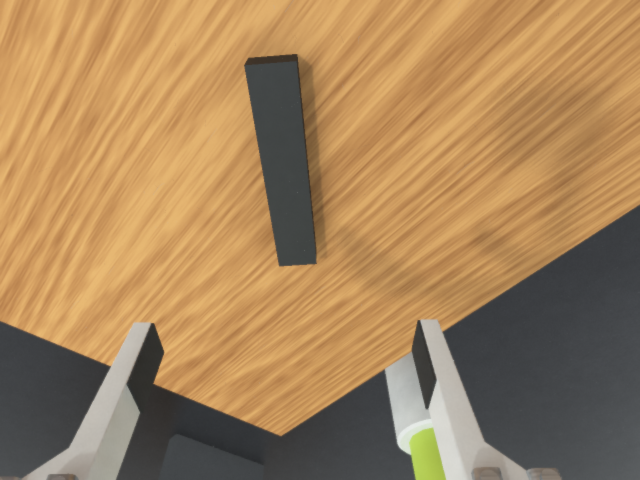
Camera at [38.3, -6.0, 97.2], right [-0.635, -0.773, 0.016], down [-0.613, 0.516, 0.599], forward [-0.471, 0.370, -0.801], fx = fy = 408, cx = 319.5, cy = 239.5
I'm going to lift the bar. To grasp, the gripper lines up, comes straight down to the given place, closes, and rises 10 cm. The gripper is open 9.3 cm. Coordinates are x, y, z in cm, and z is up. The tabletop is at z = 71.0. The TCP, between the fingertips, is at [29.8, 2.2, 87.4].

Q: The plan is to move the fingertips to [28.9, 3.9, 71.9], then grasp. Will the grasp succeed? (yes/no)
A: yes

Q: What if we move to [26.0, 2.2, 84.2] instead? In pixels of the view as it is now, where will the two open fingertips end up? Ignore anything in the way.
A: [246, 324] and [442, 322]

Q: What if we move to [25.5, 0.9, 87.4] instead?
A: [269, 376] and [499, 374]
